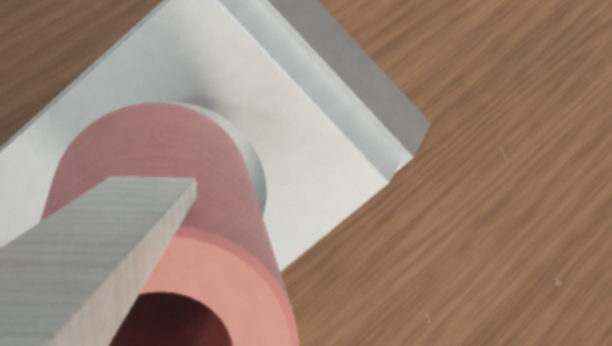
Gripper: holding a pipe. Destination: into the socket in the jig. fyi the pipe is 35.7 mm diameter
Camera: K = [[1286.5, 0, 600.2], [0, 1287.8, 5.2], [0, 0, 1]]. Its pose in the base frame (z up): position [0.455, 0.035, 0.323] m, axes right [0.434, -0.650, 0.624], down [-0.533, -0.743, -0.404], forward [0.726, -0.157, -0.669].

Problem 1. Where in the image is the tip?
(152, 195)
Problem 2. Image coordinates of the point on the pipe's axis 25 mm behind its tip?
(153, 231)
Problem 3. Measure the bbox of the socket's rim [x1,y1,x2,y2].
[94, 102, 266, 265]
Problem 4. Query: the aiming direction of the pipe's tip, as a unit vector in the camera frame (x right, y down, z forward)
[-0.33, -0.11, 0.94]
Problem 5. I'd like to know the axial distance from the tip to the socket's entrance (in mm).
22 mm
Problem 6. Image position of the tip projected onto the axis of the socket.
(138, 230)
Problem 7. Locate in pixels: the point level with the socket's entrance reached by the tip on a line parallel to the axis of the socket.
(194, 153)
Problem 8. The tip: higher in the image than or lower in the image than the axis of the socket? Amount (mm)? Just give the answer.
higher, 7 mm
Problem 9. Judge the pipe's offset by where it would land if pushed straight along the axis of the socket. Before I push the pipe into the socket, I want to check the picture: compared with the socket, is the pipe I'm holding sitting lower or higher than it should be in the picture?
higher
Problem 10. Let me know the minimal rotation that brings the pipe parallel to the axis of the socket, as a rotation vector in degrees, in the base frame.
[-4, -21, -7]
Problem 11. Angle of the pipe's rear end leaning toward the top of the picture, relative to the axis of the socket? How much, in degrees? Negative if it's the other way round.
7
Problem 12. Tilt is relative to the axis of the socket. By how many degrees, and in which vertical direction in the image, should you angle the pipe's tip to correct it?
7° up
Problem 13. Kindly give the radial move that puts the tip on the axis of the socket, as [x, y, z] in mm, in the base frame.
[-3.7, -3.1, -6.1]
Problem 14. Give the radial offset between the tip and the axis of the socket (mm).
8 mm
